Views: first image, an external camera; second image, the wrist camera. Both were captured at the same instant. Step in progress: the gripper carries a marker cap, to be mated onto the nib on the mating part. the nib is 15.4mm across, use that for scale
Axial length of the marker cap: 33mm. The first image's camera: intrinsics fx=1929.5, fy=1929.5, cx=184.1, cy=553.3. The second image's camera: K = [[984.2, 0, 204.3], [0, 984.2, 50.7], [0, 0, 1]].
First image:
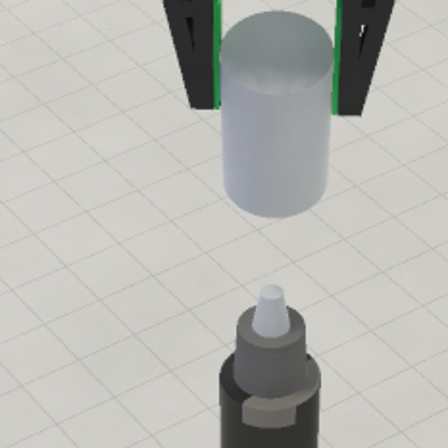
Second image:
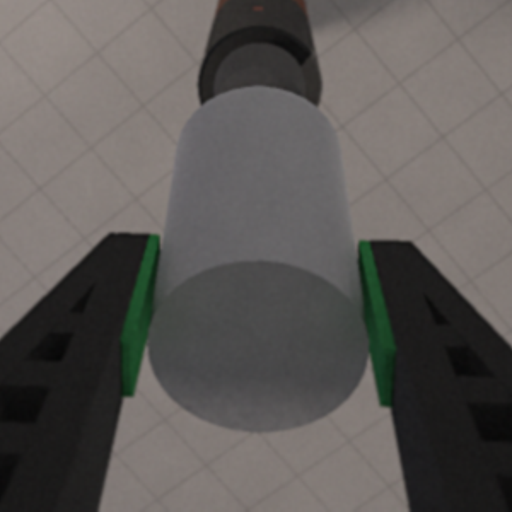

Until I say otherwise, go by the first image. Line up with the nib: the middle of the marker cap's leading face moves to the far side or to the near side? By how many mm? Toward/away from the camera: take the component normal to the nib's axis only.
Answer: Near side, 4 mm

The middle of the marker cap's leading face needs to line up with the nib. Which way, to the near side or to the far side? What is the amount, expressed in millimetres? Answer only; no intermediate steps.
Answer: Near side, 4 mm

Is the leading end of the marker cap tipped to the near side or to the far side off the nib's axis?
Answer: Far side

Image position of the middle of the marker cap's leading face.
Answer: (275, 178)

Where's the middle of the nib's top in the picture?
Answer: (271, 291)

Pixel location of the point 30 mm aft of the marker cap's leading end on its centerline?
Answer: (276, 65)

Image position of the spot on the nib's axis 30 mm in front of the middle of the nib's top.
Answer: (273, 168)

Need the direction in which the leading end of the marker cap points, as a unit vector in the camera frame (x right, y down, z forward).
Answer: [0.03, 0.50, 0.86]

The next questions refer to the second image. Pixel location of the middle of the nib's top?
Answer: (258, 126)

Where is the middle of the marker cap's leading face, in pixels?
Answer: (258, 159)

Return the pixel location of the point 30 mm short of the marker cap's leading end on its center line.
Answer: (257, 326)

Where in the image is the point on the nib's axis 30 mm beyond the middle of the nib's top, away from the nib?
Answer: (256, 201)

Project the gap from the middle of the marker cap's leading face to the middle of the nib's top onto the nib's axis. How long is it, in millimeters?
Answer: 25 mm

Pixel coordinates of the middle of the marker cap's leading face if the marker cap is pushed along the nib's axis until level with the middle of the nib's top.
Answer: (259, 102)

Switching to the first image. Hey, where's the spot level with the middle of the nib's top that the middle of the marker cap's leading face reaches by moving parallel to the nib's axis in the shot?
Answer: (273, 280)
